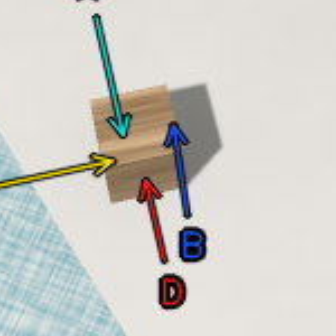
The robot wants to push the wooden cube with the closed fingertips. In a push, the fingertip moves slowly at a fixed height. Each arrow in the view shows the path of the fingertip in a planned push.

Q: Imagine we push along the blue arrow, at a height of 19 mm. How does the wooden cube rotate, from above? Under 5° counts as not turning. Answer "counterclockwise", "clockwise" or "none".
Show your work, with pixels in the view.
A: The push goes from (187, 215) to (173, 125).
In the view, it goes mostly up.
The center of mass is at (138, 144). Projected to the push's height, it's at (136, 132).
The push's line passes right of the center of mass.
Pushing up, right of the center of mass, turns it counterclockwise.
Answer: counterclockwise
